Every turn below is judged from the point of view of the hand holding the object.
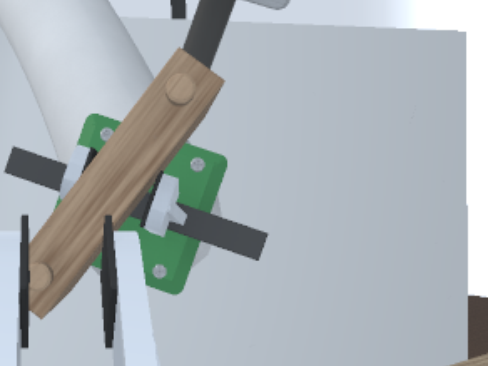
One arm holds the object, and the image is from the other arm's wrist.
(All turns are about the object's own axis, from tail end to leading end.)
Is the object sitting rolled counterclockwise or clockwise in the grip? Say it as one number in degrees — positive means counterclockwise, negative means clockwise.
18.1
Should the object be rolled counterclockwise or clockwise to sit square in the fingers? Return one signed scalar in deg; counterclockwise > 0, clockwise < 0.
-18.1
